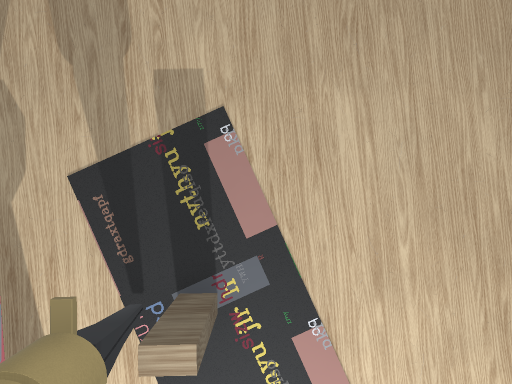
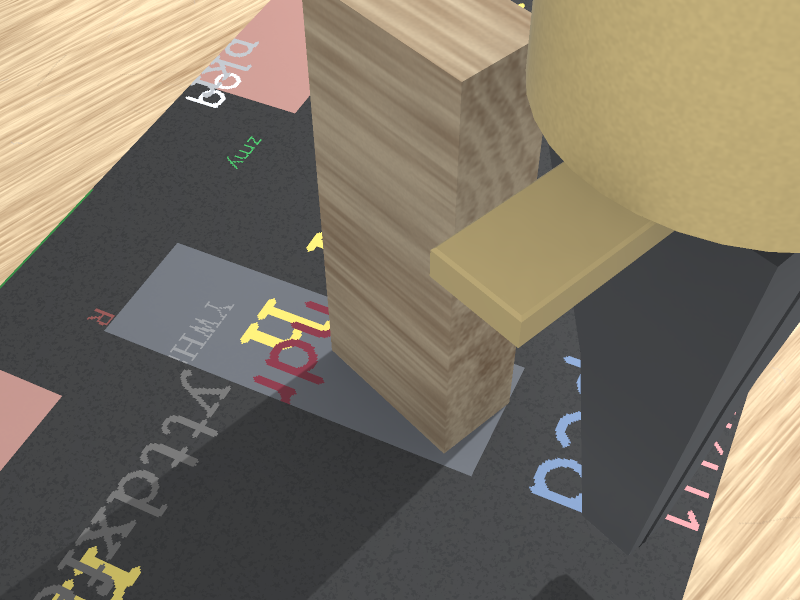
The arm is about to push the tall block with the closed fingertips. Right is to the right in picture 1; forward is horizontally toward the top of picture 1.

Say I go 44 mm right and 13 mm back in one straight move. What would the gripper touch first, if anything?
The tall block
